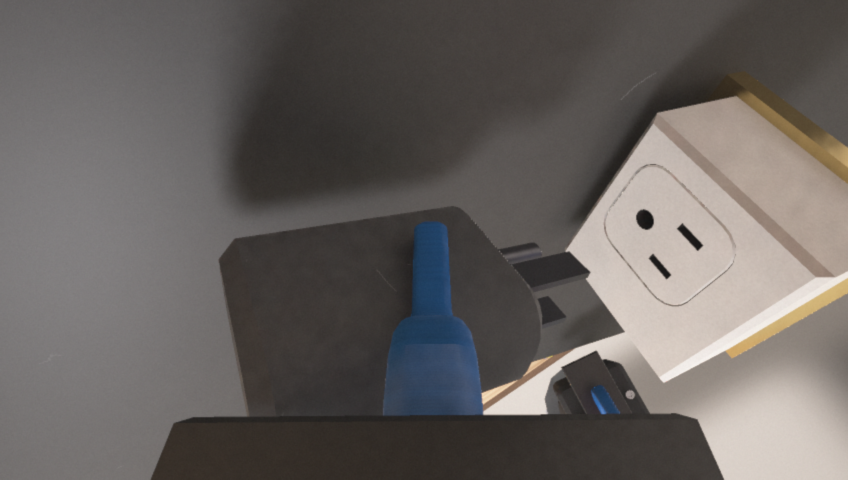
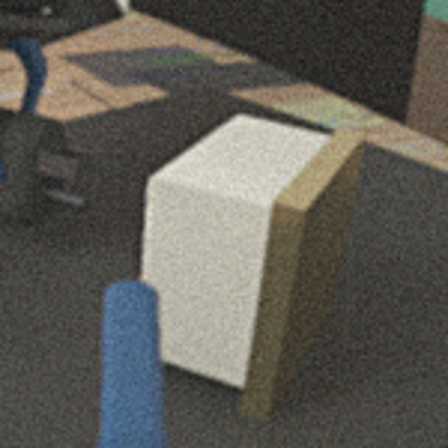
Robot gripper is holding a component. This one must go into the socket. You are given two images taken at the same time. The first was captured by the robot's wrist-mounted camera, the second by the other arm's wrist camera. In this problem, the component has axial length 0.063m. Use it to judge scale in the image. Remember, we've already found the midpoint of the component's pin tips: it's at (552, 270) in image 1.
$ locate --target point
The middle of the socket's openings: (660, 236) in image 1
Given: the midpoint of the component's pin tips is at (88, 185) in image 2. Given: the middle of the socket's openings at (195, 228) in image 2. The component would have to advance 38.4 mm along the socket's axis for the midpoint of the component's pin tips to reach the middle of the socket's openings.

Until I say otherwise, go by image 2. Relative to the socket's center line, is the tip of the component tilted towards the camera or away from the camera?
Towards
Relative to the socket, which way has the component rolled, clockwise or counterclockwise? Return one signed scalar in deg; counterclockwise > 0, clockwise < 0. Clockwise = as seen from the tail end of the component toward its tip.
+12
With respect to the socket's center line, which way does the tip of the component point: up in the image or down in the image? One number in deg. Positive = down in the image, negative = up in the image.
+1
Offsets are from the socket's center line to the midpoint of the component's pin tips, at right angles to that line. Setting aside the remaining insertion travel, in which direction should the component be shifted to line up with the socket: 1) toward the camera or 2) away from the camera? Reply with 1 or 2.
1
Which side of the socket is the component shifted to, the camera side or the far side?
The far side, 4.7 mm.
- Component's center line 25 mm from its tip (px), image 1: (449, 295)
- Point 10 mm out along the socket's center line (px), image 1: (631, 246)
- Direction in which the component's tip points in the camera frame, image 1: [0.89, -0.16, 0.43]
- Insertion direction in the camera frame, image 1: [0.90, -0.25, 0.36]
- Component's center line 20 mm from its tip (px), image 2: (38, 171)
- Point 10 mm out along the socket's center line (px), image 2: (163, 219)
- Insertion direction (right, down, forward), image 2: [0.88, 0.27, -0.40]
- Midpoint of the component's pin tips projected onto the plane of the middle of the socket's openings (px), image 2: (204, 216)
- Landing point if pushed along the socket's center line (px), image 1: (678, 226)
